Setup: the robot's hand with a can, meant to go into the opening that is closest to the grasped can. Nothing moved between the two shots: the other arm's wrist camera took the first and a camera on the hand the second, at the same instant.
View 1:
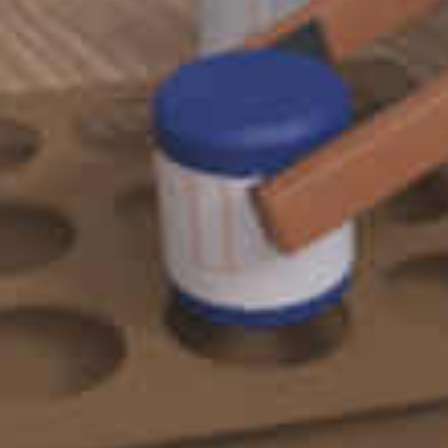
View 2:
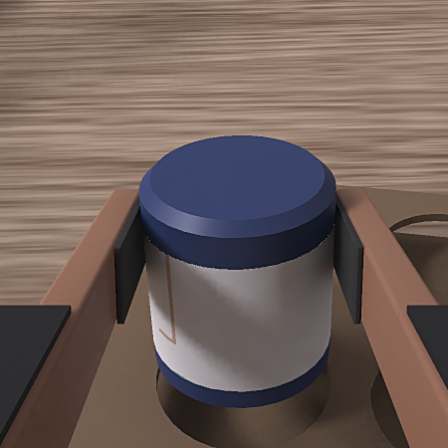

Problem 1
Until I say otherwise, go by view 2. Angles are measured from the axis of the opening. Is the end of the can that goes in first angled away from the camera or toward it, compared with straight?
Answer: toward
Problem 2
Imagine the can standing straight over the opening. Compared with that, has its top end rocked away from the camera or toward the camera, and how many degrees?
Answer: Away from the camera, 6 degrees.
